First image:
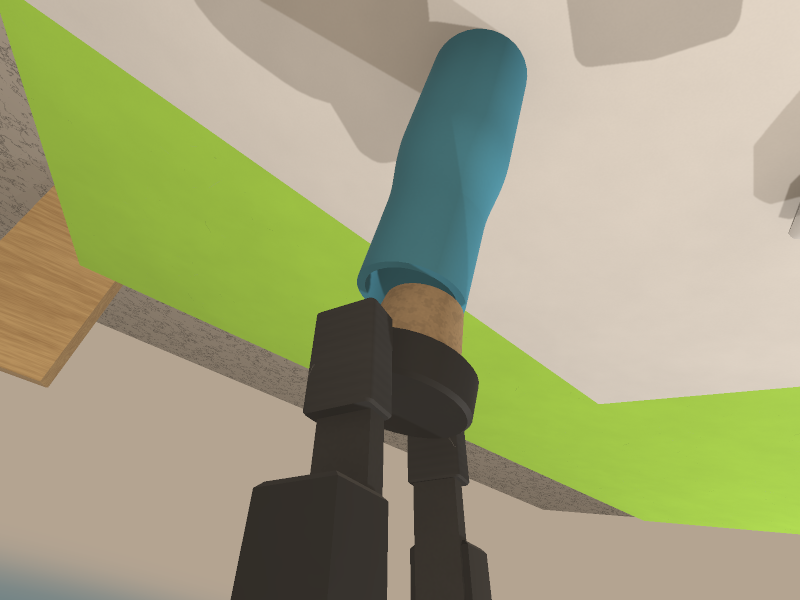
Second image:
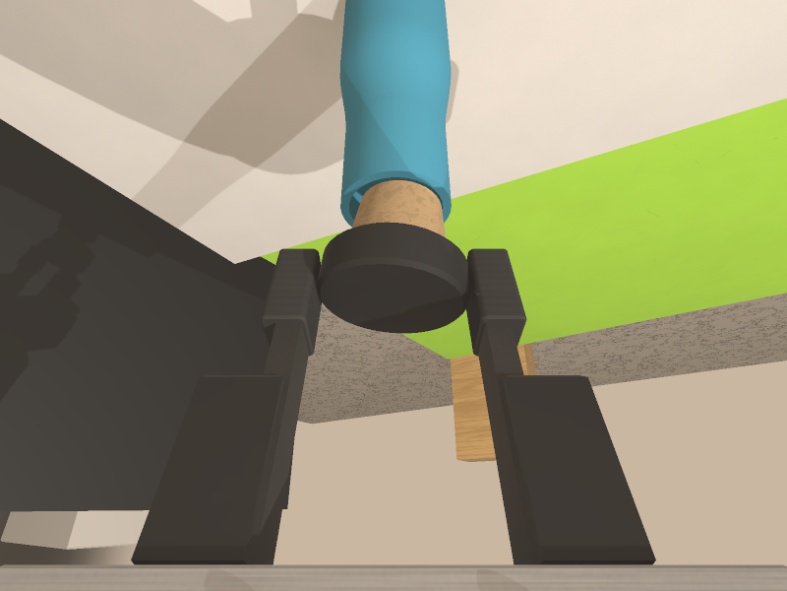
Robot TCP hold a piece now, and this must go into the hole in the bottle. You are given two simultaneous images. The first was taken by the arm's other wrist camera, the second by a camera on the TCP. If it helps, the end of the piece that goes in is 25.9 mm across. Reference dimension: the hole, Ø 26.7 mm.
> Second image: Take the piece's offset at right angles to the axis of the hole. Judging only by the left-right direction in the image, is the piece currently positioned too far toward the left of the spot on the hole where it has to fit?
No
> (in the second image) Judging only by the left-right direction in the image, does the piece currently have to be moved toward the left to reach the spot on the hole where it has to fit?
Yes
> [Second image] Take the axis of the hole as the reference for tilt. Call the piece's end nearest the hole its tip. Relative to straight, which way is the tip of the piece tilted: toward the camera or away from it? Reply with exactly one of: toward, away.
away
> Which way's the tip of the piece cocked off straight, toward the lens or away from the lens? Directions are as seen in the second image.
Away
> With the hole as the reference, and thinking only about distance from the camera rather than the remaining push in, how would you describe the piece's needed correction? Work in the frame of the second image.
Further from the camera
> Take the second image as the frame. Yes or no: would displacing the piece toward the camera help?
No
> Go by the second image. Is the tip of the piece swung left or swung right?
It's swung right.
